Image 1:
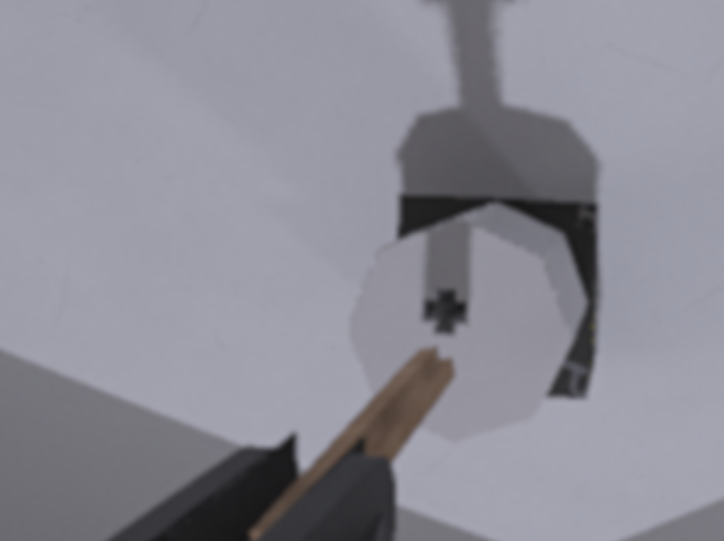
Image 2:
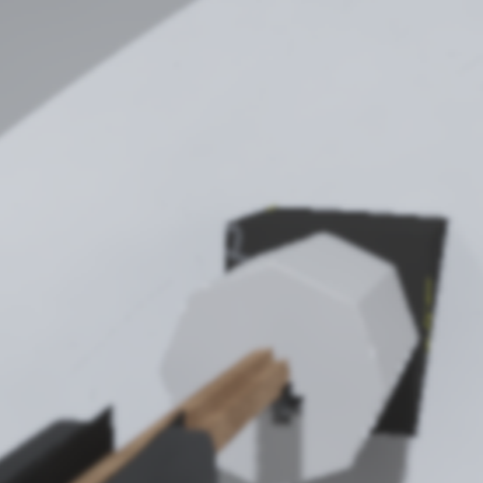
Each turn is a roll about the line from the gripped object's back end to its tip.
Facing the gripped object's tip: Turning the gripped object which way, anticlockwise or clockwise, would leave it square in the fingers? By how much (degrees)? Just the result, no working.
Anticlockwise, 12°
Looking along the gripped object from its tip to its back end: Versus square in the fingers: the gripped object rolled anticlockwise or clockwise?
Clockwise
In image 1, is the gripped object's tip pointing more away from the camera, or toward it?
Away
